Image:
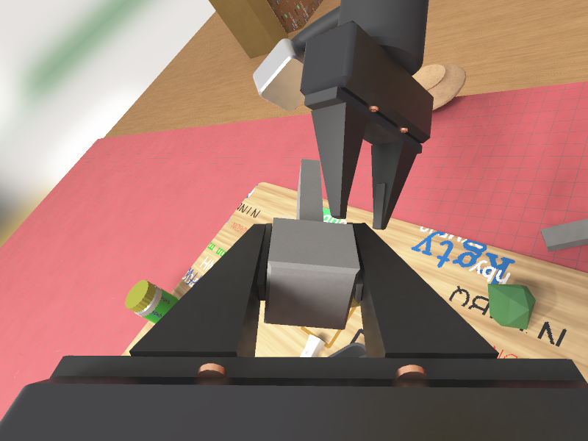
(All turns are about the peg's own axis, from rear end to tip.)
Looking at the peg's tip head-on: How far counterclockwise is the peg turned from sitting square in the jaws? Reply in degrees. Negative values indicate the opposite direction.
+7
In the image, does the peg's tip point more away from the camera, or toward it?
Away
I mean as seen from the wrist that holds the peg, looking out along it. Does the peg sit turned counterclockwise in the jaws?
No
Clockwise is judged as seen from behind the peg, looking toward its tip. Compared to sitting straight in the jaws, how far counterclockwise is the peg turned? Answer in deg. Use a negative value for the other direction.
-7
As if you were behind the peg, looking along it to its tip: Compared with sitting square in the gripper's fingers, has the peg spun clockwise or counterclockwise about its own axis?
Clockwise
